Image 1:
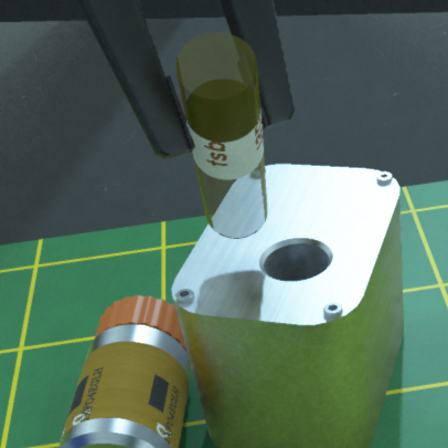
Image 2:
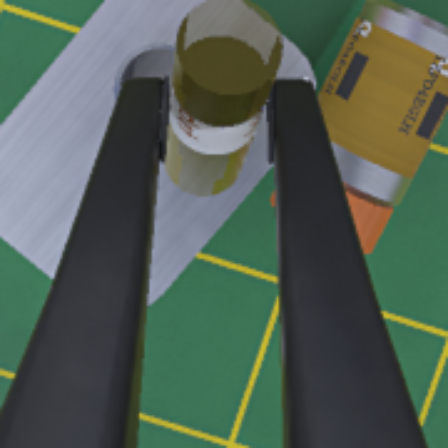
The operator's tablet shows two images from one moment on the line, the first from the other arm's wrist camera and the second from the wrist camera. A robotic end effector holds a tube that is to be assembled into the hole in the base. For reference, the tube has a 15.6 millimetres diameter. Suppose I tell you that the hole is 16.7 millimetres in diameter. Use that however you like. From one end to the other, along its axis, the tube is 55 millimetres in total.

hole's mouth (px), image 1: (296, 258)
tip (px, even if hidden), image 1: (237, 213)
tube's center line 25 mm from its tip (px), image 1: (229, 155)
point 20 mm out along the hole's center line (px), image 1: (286, 189)
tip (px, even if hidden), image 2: (203, 159)
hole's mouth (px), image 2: (159, 89)
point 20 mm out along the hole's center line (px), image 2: (150, 99)
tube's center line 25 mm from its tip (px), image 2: (213, 115)
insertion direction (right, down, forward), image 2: [-0.01, -0.08, 1.00]
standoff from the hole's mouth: 0.010 m
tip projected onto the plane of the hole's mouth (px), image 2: (204, 151)
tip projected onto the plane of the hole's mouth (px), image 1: (242, 245)
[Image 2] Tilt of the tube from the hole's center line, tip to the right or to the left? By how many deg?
6 deg left
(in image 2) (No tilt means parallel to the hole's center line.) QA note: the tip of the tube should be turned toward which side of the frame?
Right
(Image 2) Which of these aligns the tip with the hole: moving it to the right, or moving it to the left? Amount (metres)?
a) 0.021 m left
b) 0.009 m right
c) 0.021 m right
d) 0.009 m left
d
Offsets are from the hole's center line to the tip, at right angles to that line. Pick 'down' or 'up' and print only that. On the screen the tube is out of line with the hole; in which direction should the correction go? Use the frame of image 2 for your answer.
up
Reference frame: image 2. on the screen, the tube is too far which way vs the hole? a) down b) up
a
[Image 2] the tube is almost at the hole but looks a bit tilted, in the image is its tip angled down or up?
its tip is angled down.
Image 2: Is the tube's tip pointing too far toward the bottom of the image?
Yes
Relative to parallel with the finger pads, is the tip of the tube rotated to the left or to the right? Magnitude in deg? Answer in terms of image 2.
6 deg left
